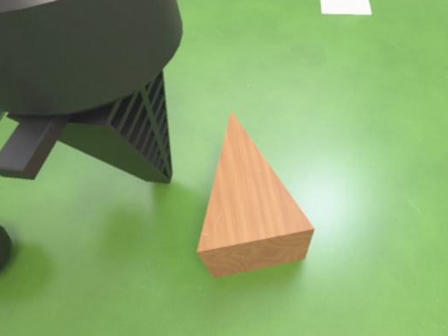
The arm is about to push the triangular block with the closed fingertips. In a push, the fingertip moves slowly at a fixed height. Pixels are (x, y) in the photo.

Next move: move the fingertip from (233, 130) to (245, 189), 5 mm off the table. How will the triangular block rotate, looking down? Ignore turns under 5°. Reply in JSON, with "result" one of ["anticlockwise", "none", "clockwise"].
{"result": "none"}
